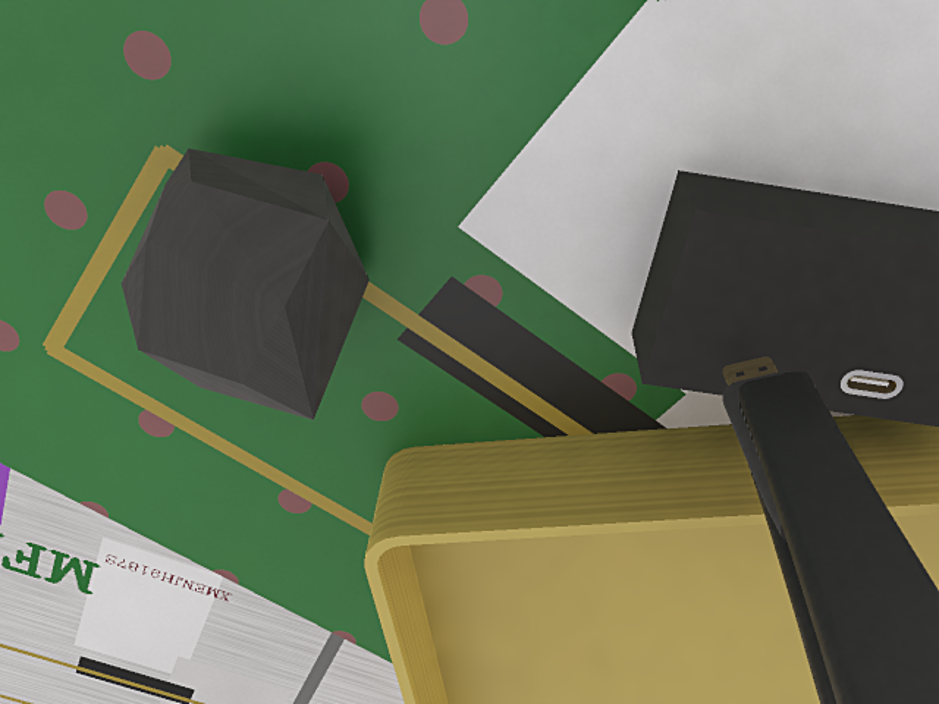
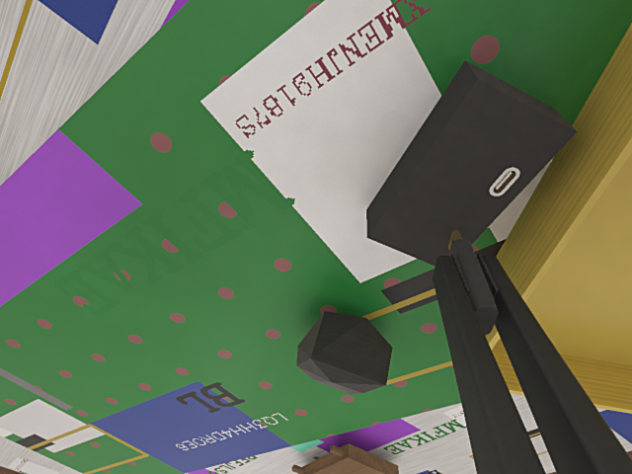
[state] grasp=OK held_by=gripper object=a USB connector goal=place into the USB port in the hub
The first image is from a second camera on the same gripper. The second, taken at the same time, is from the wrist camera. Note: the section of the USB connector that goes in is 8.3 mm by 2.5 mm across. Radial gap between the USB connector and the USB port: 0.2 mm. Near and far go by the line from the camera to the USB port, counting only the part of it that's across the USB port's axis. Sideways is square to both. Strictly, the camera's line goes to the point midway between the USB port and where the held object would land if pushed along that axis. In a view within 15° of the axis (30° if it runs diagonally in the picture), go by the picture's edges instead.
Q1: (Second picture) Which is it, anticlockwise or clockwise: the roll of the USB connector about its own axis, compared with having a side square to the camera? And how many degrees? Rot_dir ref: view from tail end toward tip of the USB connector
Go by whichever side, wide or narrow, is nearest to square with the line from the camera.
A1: 26 degrees clockwise
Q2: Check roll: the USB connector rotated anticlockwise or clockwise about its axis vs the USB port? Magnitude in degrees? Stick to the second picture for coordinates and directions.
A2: 24 degrees anticlockwise
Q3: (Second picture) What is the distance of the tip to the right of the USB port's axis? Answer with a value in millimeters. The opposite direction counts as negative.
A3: -20.3
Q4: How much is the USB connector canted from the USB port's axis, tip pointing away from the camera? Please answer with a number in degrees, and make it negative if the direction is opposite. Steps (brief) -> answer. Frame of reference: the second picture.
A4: Tip at (453, 239)
30 mm back along its center line: (477, 304)
If it were straight, that would be at (472, 307)
The difference has a component of 1.7 px nearer to the camera
At about 2.47 px/mm, that's 1.7 / 2.47 = 0.7 mm
Its tail end leans asin(0.7 / 30) = 1° that way, so its tip points further from the camera
Answer: 1
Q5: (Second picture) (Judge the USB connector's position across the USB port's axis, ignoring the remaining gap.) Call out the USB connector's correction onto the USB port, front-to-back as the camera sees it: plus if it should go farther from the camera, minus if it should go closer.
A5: -12.6 mm
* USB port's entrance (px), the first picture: (871, 384)
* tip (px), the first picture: (746, 366)
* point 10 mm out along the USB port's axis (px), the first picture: (893, 419)
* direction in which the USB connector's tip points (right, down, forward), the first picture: [-0.01, -0.56, 0.83]
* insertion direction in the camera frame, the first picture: [0.04, -0.54, 0.84]
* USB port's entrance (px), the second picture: (504, 182)
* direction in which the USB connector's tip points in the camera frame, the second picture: [0.05, -0.59, 0.81]
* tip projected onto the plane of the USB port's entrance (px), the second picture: (451, 233)
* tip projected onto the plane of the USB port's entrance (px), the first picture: (742, 355)
